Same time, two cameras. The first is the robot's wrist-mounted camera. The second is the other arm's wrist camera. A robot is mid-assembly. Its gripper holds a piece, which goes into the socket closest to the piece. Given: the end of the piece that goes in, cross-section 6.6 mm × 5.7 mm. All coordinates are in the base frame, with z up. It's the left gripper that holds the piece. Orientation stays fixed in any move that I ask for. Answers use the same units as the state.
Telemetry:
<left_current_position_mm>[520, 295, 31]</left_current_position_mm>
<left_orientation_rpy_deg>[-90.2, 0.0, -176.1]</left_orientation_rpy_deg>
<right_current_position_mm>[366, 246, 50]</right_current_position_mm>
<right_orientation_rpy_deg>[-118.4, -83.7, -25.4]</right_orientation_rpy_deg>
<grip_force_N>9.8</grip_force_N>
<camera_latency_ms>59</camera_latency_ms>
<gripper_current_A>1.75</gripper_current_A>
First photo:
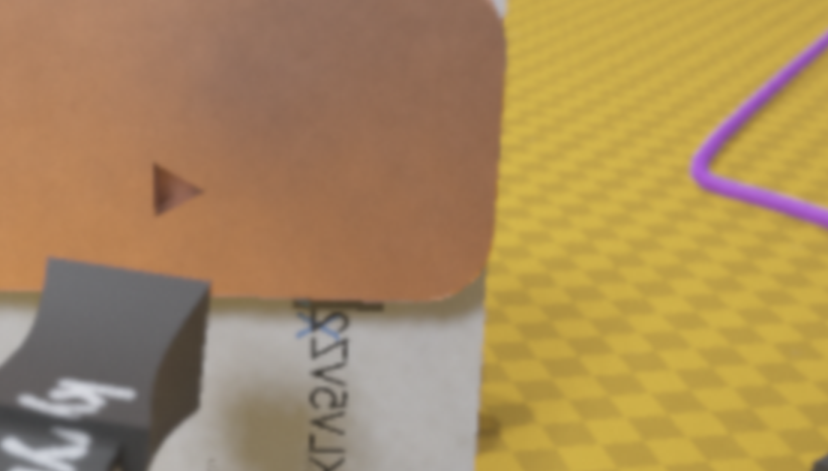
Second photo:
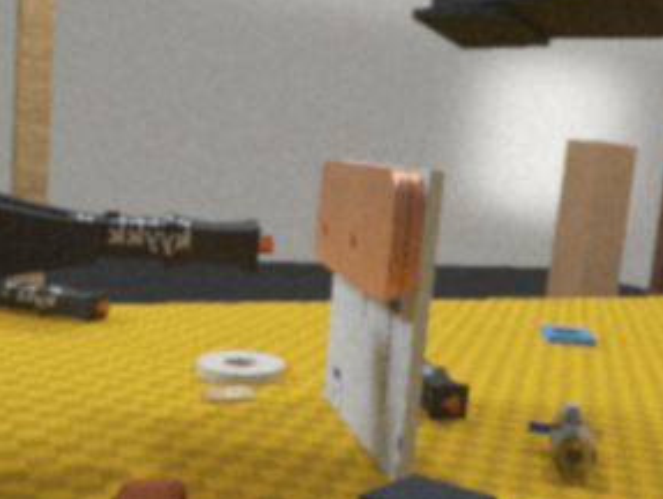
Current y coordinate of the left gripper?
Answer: 295 mm
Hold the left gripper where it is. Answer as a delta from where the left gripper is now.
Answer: [0, 0, 0]
